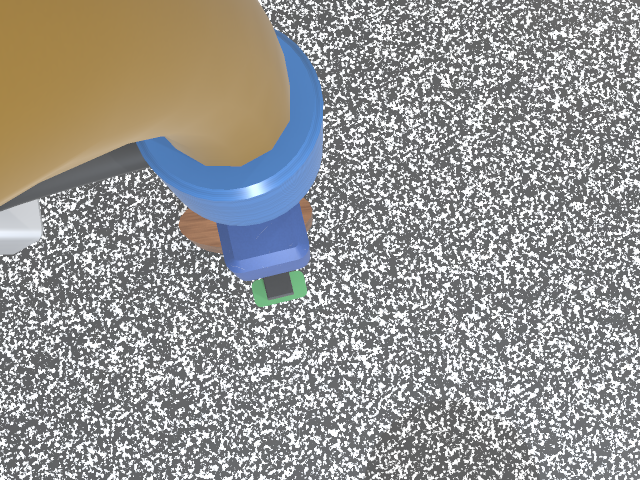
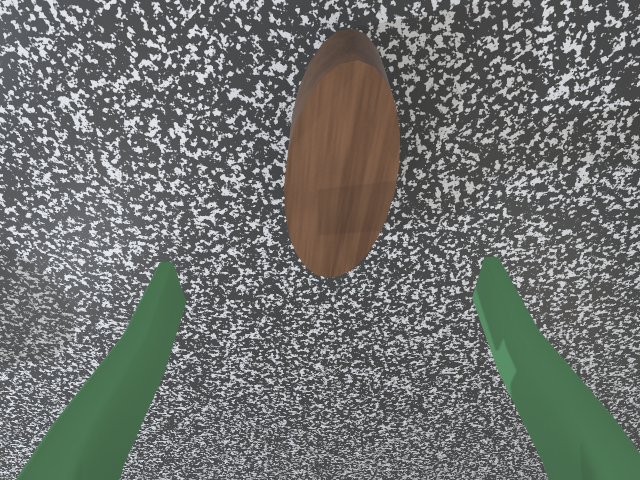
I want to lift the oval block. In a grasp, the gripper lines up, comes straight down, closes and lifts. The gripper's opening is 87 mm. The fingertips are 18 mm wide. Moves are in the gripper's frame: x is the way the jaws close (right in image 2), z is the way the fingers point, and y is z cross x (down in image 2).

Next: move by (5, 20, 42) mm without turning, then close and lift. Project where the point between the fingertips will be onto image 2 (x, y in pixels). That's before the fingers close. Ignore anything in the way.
(339, 239)

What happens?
It's held firmly, and lifts cleanly.

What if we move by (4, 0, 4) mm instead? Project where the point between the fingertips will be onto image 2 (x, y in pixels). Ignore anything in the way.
(341, 271)

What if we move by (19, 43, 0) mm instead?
(383, 365)

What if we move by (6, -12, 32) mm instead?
(344, 186)
